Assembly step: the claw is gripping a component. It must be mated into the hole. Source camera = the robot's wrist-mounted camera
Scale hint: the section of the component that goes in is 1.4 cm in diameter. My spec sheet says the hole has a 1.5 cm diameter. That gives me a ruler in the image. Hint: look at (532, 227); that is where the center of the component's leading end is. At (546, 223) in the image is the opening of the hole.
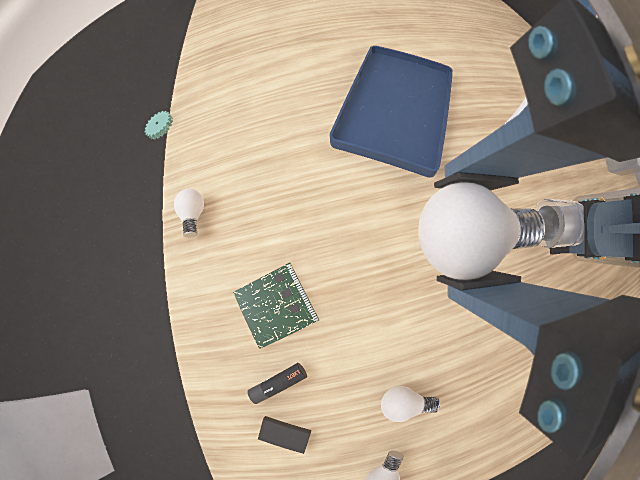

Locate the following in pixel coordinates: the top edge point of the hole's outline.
(545, 205)
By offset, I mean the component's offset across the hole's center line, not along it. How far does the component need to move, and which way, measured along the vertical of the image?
1.6 mm toward the top
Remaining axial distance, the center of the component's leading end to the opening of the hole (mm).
20.8 mm
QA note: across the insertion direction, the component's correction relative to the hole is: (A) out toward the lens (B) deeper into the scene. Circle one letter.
B
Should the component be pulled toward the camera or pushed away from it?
pushed
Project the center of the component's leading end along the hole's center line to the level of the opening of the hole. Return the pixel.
(563, 226)
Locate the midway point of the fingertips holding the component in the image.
(465, 231)
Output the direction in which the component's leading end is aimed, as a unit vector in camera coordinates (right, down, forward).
[1.00, -0.05, 0.03]
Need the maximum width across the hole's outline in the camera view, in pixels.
35
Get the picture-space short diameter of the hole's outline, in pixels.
24
